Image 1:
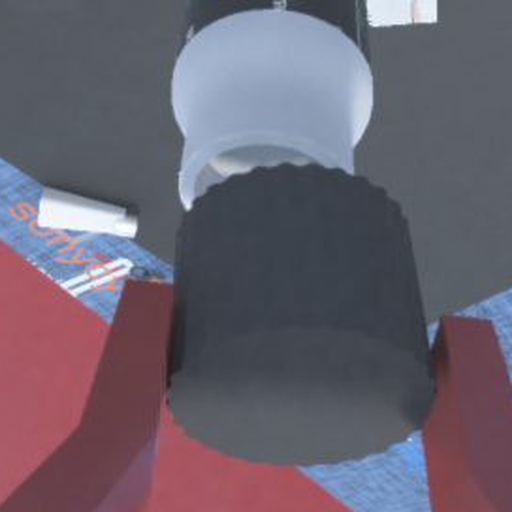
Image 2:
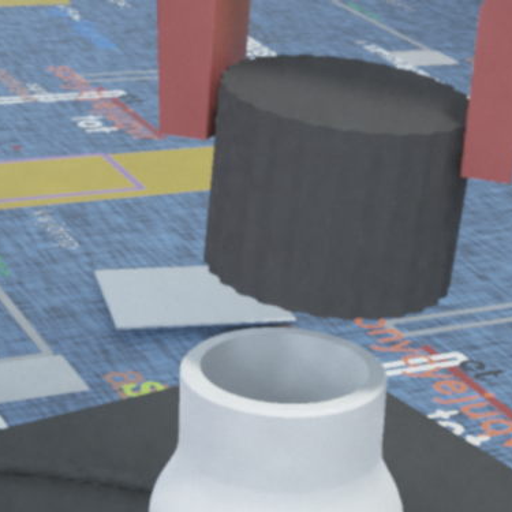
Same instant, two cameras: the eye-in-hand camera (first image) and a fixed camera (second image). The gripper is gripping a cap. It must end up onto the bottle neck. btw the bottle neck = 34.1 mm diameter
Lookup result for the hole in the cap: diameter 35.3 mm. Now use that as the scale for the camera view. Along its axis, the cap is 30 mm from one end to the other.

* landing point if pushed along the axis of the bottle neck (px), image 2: (322, 356)
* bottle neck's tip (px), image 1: (265, 195)
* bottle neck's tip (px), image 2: (284, 367)
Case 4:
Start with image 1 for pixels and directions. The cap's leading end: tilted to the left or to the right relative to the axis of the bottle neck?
left
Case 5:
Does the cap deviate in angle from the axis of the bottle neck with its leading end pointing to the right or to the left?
left
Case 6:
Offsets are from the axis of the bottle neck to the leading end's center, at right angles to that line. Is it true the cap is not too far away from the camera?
Yes
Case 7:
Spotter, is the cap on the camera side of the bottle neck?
Yes
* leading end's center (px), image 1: (292, 242)
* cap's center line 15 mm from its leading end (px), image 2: (338, 182)
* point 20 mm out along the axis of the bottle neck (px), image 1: (260, 281)
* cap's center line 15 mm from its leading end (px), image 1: (295, 316)
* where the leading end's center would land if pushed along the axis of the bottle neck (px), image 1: (293, 174)
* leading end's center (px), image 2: (327, 268)
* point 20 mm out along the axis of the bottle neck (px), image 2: (290, 253)
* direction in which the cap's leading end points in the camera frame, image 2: [-0.15, 0.89, 0.44]
